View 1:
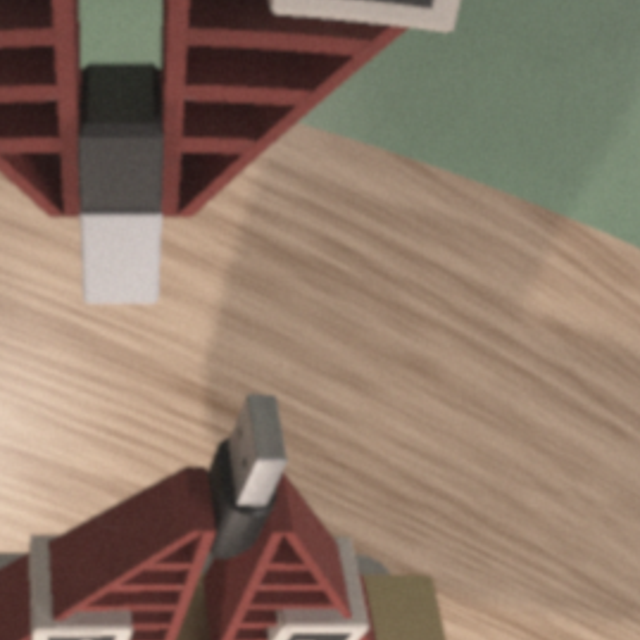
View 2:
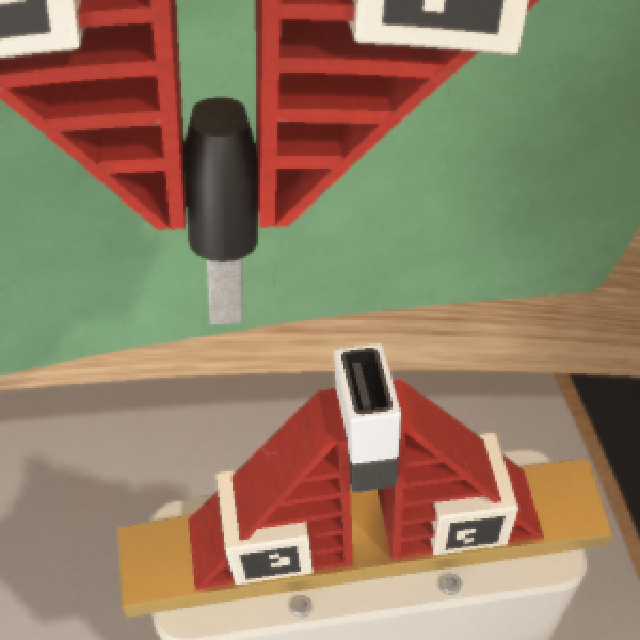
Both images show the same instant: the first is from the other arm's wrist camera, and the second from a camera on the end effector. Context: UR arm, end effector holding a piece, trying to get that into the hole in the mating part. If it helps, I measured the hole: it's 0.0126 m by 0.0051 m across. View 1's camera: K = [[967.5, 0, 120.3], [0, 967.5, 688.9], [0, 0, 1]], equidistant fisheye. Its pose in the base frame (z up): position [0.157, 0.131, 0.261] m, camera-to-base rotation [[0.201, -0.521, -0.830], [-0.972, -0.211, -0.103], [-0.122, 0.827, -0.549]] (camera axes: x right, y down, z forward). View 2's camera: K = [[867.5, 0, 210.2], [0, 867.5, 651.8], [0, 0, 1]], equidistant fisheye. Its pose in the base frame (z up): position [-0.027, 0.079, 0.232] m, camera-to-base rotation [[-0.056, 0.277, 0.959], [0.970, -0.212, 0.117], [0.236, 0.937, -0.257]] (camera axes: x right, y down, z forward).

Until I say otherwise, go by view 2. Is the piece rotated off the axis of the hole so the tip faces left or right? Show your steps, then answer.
Tip at [224, 297]
20 mm back along its center line: [221, 182]
If it were straight, that would be at [201, 192]
The difference has a component of 20.2 px right
At about 7.95 px/mm, that's 20.2 / 7.95 = 2.5 mm
Its rear end leans asin(2.5 / 20) = 7° that way, so its tip points left
Final answer: left
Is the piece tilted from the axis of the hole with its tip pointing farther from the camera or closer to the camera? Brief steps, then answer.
Tip at [224, 297]
20 mm back along its center line: [221, 182]
If it were straight, that would be at [201, 192]
The difference has a component of 8.8 px farther from the camera
At about 4.72 px/mm, that's 8.8 / 4.72 = 1.9 mm
Its rear end leans asin(1.9 / 20) = 5° that way, so its tip points closer to the camera
Final answer: closer
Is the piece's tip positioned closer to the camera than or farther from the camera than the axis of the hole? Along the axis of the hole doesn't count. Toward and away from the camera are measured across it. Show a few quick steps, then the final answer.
View 2: tip at [224, 297], hole at [366, 380]
View 1: tip at [267, 426], hole at [120, 262]
Let g be the gap along the axis, d the offset away from view 2's camera, and s the offset to the right in view 2
s ≈ -20.5 mm
In view 2 it looks 12.2 mm out along the axis: 0.62 g + 0.78 d + 0.09 s = 12.2
In view 1 it looks 22.9 mm out along the axis: 0.78 g - 0.62 d + 0.05 s = 22.9
Solving: g = 27.6 mm, d = -3.9 mm
Final answer: closer
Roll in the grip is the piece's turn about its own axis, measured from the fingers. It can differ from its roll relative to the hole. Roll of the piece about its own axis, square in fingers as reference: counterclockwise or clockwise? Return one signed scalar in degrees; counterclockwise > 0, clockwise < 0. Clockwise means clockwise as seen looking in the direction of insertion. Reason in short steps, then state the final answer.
Across its tip, its midline runs from [208, 298] to [240, 297]
Square in the fingers, that would run from [208, 297] to [240, 297]
So it's rolled about 1° counterclockwise
Final answer: 1
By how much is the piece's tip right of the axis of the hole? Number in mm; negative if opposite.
-20.5
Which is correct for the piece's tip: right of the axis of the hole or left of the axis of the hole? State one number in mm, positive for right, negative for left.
-20.5
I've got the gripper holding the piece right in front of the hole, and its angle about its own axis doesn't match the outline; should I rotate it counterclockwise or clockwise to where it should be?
Rotate it 4° counterclockwise.
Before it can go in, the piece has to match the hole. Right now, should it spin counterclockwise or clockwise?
counterclockwise
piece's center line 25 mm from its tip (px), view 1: [227, 516]
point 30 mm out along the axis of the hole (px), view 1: [120, 424]
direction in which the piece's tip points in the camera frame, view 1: [0.13, -0.36, -0.92]
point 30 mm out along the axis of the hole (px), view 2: [364, 252]
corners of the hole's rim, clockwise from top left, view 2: [344, 354], [373, 350], [388, 407], [358, 411]
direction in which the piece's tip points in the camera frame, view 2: [0.03, 0.44, 0.90]
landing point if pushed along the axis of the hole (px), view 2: [247, 408]
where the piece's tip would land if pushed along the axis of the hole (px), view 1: [293, 278]
